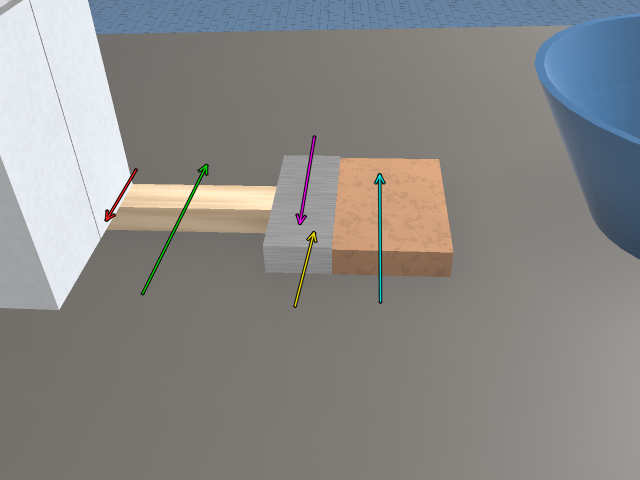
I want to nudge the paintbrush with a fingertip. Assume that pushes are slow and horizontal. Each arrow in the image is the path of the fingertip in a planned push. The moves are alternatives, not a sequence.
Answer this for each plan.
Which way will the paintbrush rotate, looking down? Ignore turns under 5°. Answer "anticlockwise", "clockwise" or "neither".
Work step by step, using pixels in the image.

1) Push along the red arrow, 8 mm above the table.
Center of mass: (302, 209)
Path: (136, 169) to (106, 219)
Looking along the push, its line passes 81 mm right of the center of mass.
Pushing on the right turns it counterclockwise.
Answer: anticlockwise

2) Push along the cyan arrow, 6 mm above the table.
Center of mass: (302, 209)
Path: (380, 302) to (379, 174)
Looking along the push, its line passes 33 mm right of the center of mass.
Pushing on the right turns it counterclockwise.
Answer: anticlockwise
